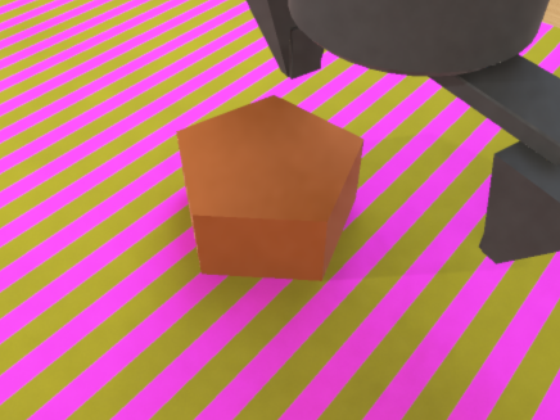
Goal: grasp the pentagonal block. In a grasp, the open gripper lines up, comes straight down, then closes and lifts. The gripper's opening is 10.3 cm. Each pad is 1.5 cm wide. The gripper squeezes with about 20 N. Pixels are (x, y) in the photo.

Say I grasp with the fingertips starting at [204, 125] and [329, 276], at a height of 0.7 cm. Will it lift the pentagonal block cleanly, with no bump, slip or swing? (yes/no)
yes
